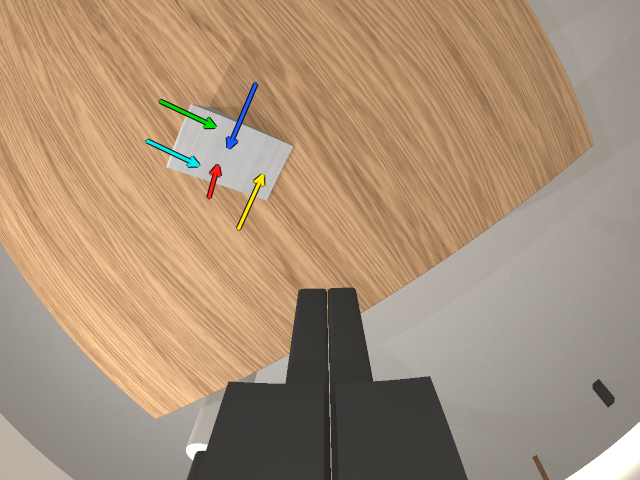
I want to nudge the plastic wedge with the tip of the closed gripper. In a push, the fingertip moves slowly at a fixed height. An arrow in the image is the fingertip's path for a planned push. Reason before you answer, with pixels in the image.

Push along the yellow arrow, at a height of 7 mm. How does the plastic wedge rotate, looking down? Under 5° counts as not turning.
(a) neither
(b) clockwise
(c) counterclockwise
Center of mass: (220, 148)
Path: (238, 228) to (262, 176)
Looking along the push, its line passes 45 mm right of the center of mass.
Pushing on the right turns it counterclockwise.
Answer: c
